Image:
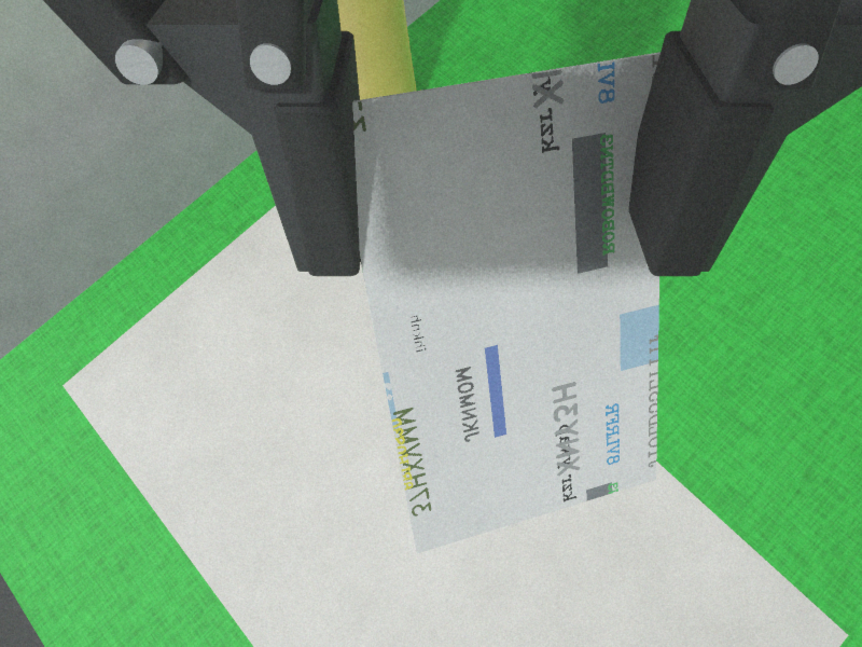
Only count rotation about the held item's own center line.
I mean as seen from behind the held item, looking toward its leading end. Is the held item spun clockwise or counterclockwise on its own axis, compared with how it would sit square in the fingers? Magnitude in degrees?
15° counterclockwise
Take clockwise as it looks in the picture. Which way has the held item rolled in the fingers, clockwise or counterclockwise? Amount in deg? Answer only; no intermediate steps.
15° counterclockwise
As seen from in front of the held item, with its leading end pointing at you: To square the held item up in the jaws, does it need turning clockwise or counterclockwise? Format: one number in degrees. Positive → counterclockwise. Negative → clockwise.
15
